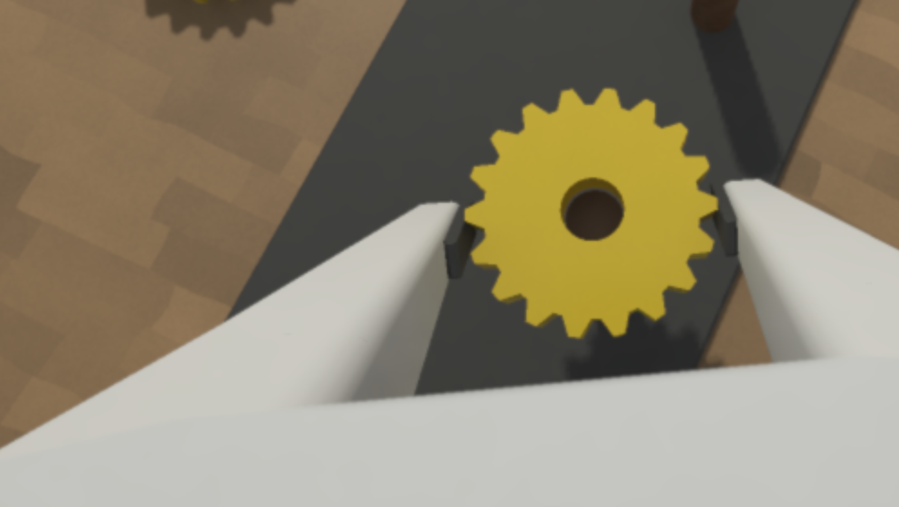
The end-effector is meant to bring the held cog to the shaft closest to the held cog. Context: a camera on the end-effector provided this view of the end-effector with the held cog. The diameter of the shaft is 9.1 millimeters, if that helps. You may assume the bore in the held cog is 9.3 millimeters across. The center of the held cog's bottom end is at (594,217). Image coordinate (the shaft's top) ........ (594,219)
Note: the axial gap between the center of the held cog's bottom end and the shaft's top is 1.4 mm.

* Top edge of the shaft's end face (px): (595,190)
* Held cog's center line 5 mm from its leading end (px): (593,213)
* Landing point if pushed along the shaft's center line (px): (595,219)
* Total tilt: 0°
